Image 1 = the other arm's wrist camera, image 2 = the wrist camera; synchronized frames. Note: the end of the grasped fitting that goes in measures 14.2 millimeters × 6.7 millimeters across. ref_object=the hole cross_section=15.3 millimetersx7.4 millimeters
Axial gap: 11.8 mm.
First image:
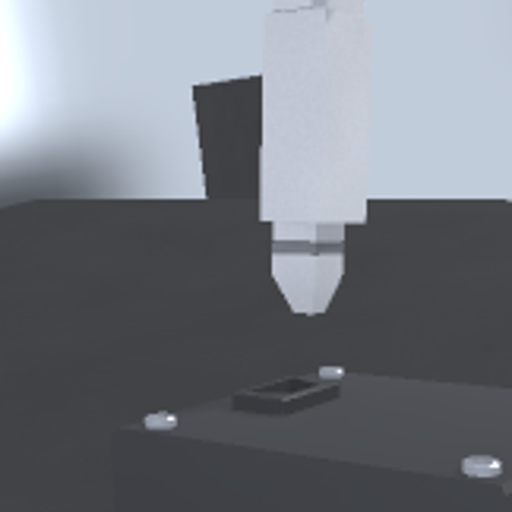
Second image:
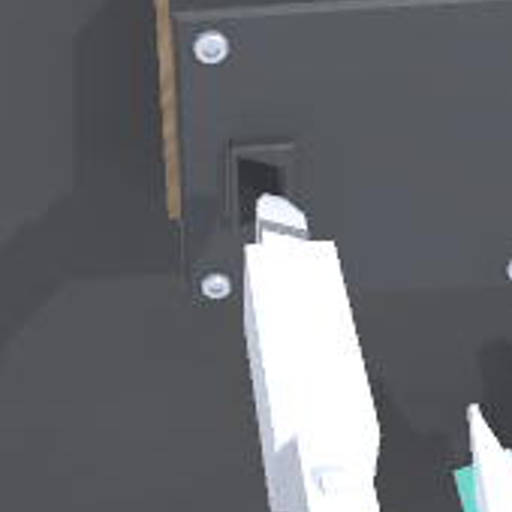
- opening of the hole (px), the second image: (261, 191)
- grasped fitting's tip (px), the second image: (273, 209)

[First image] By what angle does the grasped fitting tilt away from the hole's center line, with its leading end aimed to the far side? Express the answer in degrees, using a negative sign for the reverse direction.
-1
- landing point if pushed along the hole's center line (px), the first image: (311, 380)
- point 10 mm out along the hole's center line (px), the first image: (286, 327)

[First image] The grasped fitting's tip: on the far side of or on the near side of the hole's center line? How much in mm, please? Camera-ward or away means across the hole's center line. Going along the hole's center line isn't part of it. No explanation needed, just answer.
far side, 5.9 mm

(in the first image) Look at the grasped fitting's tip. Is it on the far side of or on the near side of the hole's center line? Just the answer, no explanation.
far side
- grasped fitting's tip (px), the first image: (311, 312)
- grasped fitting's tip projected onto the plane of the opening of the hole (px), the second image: (265, 157)
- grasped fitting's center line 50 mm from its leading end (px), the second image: (327, 495)
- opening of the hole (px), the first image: (286, 386)
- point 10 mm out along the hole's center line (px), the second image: (268, 235)

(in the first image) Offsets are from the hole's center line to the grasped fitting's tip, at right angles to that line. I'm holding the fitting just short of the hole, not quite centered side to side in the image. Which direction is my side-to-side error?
Rightward.

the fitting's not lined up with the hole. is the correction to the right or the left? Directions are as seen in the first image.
to the left
